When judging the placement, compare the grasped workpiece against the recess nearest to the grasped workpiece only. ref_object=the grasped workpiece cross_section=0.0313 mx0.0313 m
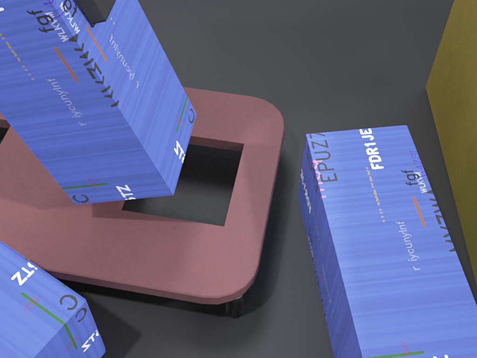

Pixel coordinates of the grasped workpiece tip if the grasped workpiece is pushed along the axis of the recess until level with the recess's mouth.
(143, 187)

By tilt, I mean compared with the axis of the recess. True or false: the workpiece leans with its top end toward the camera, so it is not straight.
False

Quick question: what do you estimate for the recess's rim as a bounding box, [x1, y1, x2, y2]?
[116, 129, 244, 226]

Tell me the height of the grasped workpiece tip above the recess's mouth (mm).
13

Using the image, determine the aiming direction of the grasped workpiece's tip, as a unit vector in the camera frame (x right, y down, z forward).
[0.32, 0.64, 0.69]

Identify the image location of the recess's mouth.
(183, 175)

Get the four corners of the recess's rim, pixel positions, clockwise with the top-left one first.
(146, 129), (244, 143), (224, 226), (116, 209)

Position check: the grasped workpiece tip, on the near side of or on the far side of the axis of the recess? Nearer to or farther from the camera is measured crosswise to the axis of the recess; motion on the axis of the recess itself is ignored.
Near side

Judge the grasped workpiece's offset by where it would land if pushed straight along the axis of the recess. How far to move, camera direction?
3 mm away from the camera.

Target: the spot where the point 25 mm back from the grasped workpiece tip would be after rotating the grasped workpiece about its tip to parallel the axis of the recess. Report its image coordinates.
(127, 99)

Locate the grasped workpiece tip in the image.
(138, 160)

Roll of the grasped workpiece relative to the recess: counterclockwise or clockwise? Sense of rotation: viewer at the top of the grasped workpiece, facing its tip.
Counterclockwise

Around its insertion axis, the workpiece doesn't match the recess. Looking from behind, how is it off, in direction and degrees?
Counter-clockwise by 2.0°

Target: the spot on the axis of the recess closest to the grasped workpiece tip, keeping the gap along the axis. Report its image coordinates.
(180, 147)

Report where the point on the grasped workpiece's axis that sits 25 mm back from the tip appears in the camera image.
(97, 97)

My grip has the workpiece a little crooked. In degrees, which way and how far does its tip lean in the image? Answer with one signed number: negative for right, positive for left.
-17.9°

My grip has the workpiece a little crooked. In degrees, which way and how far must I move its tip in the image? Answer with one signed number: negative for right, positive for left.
17.9°
